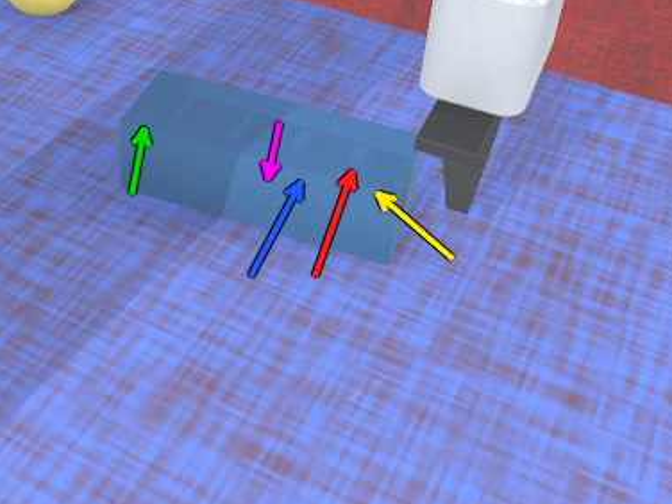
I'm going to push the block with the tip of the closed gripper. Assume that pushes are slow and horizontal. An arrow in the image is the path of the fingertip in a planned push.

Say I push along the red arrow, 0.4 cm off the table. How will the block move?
It slides, and turns counterclockwise by about 50° (seen from above).
